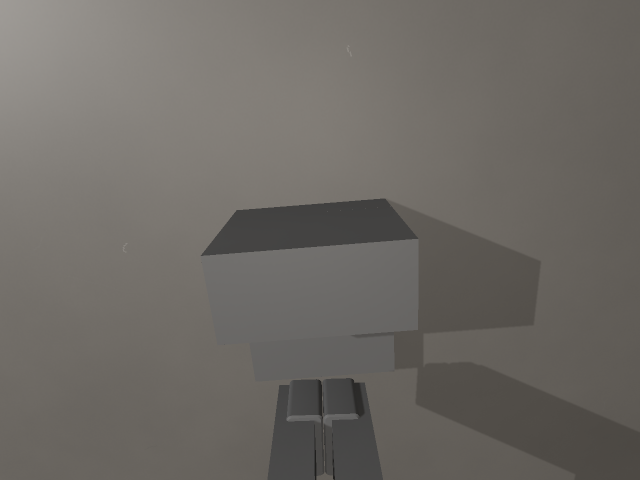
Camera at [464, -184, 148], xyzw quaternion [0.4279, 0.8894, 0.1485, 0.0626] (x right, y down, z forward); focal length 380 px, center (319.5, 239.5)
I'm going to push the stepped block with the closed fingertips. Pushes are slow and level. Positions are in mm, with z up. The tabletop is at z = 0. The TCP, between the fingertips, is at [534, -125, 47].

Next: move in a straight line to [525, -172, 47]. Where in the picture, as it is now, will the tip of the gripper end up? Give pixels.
[219, 306]

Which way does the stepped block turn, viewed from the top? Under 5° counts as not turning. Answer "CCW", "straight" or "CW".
CW

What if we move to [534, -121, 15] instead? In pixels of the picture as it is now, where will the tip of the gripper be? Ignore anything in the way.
[327, 354]

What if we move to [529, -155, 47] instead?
[257, 347]

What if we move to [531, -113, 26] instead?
[350, 376]

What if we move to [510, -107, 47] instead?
[411, 385]

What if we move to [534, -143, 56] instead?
[275, 398]

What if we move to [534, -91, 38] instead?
[392, 433]

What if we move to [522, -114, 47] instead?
[373, 398]
